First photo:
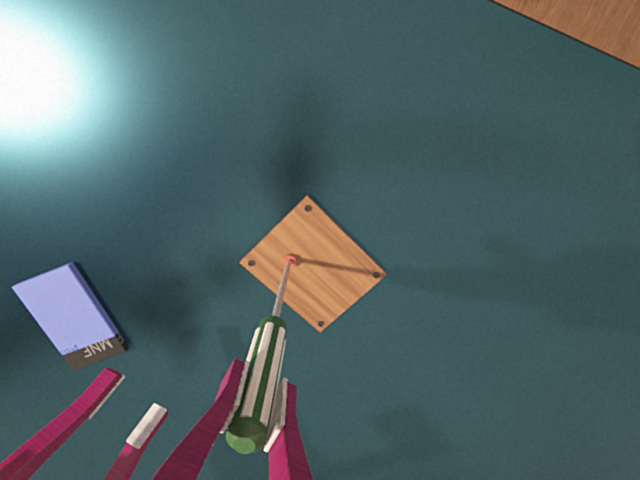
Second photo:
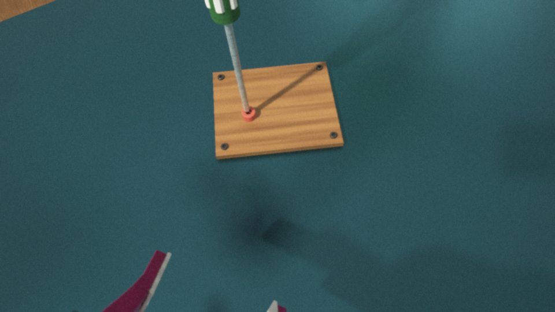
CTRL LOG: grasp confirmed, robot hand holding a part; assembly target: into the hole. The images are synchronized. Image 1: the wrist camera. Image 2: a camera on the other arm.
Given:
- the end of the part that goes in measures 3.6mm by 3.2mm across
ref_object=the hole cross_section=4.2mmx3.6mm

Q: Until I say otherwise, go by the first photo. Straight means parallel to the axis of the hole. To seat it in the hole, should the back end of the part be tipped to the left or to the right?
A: right
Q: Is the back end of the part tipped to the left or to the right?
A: left
